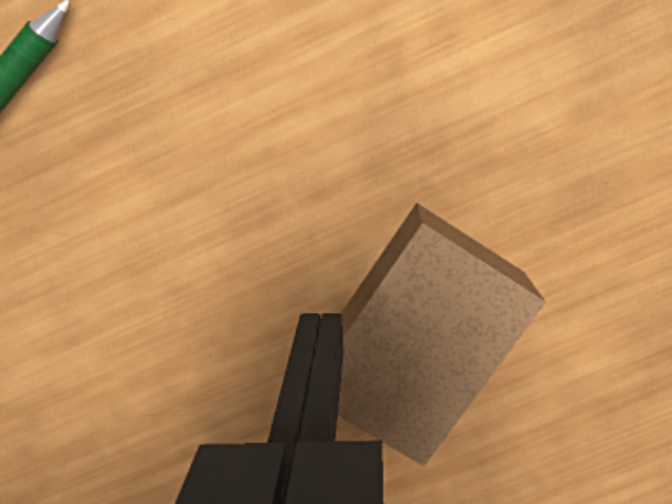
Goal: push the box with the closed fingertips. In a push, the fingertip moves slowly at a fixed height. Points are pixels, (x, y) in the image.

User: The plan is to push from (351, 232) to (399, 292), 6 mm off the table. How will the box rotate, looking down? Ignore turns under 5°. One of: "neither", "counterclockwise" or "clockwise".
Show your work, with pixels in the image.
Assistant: In the image, it goes mostly down.
The center of mass is at (420, 330). Projected to the push's height, it's at (418, 318).
The push's line passes through the center of mass.
Pushing down, through the center of mass, slides it with almost no turn.
Answer: neither
